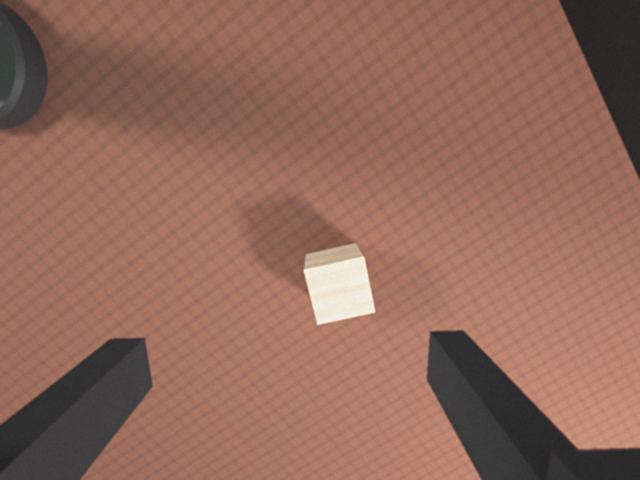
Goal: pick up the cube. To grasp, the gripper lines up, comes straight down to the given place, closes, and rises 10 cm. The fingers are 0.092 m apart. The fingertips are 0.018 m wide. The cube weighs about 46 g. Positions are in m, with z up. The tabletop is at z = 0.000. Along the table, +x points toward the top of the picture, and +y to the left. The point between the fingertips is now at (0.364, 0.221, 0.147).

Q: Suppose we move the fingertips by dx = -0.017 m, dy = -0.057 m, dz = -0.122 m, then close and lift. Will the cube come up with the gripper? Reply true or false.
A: false

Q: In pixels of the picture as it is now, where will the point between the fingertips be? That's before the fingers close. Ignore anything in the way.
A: (378, 278)

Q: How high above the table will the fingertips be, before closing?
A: 0.025 m
